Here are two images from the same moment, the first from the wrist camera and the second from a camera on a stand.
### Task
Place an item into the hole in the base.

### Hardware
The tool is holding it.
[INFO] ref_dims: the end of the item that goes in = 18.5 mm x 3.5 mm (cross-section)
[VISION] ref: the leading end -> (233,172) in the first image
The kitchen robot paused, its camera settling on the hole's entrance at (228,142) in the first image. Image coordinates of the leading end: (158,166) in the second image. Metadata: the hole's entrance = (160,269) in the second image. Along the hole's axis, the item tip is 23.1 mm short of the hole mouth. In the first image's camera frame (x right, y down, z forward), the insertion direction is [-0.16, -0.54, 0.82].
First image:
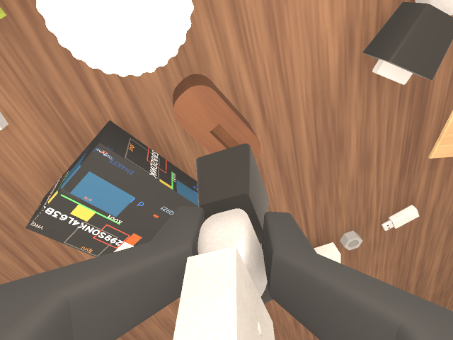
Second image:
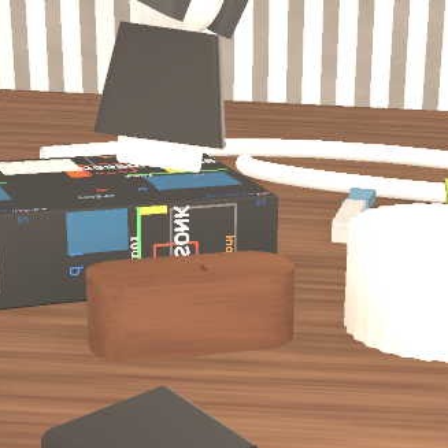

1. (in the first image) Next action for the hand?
Tilt the item's back end 10° to the right and 5° further from the camera, pivoting on its leading end. Roll it 20° anticlockwise, as seen from its back end. Move the item 2.6 mm to the right. Then guide it straight in.

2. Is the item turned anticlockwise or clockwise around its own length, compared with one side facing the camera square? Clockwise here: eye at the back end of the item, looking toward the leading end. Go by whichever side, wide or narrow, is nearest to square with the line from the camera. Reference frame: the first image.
Anticlockwise

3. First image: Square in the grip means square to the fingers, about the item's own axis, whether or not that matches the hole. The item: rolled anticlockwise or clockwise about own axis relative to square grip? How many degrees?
Anticlockwise, 21°
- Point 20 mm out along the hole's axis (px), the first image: (237,165)
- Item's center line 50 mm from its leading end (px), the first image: (234,285)
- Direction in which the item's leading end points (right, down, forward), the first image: [0.03, -0.52, 0.85]
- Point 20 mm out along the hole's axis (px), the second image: (159,183)
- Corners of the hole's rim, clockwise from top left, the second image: (112,269), (201,263), (208,270), (118,277)
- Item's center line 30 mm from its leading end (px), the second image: (172,27)
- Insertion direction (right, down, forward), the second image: [-0.04, 0.92, 0.40]
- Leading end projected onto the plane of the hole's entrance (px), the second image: (160,266)
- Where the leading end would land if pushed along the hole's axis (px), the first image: (224,144)

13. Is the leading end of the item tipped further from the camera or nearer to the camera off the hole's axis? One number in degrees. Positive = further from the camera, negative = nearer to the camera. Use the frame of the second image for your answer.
-9

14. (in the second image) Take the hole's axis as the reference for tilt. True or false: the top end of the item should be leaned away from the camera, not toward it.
False
